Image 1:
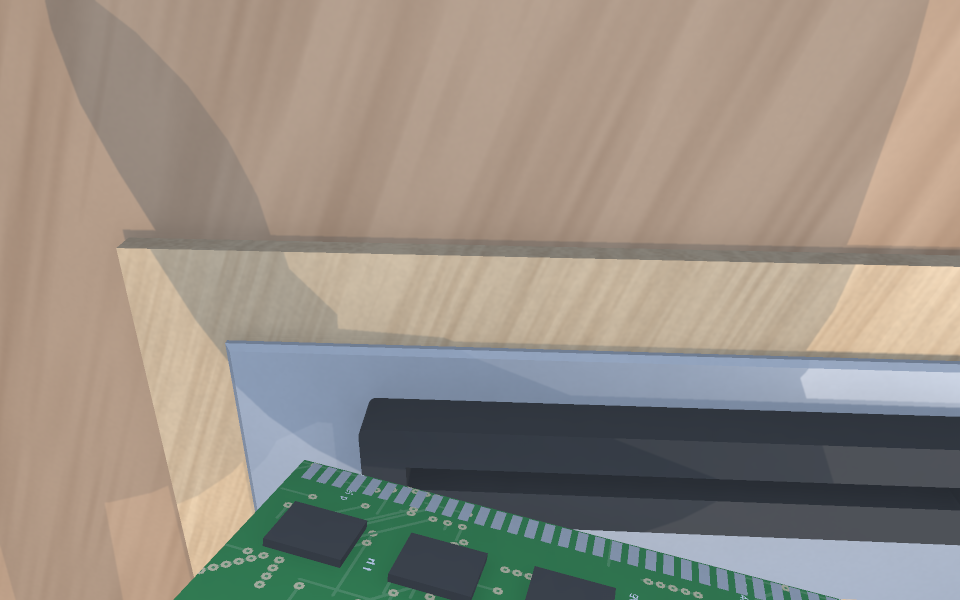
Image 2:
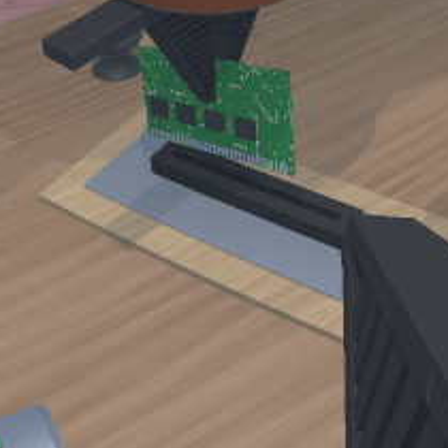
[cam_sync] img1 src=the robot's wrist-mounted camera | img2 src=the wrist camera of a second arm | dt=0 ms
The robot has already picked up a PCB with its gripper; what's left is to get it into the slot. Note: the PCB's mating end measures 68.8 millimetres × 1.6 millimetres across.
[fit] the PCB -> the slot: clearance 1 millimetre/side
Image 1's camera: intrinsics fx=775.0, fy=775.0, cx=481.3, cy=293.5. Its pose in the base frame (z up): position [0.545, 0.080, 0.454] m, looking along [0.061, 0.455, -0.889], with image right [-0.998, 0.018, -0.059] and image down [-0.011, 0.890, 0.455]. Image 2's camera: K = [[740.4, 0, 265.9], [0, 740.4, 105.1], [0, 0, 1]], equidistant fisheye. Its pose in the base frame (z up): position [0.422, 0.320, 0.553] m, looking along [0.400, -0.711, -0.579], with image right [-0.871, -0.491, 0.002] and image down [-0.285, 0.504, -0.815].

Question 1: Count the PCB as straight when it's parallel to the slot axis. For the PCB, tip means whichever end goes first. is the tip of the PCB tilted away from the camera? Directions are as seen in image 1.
yes
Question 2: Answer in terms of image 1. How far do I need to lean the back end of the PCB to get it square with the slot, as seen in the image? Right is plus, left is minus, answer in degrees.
8°
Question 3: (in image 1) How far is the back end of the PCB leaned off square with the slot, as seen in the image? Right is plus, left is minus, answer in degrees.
-8°
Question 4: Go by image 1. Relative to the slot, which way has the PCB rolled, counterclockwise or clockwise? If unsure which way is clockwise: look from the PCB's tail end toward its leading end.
clockwise
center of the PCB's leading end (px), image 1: (569, 533)
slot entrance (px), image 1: (681, 488)
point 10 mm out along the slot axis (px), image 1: (696, 547)
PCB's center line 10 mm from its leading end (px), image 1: (557, 586)
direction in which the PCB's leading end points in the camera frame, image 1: [0.24, -0.28, 0.93]
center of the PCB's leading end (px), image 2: (217, 154)
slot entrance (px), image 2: (252, 183)
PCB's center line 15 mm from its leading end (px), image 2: (213, 115)
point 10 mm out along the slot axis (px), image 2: (252, 162)
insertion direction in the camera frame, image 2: [0.00, 0.82, 0.58]
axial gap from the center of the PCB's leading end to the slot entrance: 8 mm
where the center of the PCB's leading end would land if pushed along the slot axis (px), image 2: (217, 171)
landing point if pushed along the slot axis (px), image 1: (566, 487)
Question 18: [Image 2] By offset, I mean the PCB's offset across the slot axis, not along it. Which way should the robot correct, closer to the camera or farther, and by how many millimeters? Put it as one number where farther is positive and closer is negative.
-8 mm
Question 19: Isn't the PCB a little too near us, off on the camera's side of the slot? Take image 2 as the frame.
No
